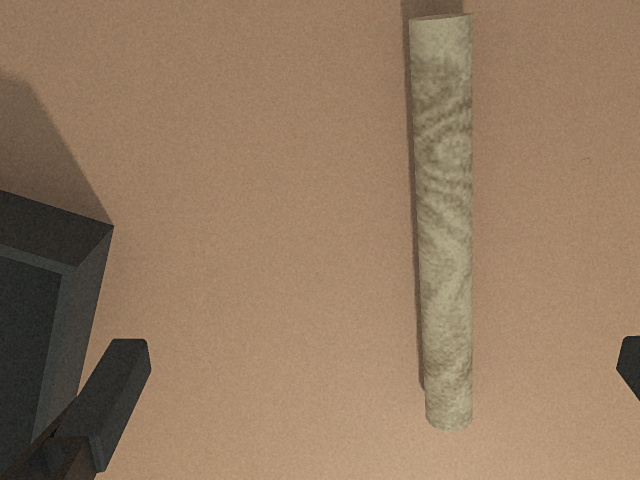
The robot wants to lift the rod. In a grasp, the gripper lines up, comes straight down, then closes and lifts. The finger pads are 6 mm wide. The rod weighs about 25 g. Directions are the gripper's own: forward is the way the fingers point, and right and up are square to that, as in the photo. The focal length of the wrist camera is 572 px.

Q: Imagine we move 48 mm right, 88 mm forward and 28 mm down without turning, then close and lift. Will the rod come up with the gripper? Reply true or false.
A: true
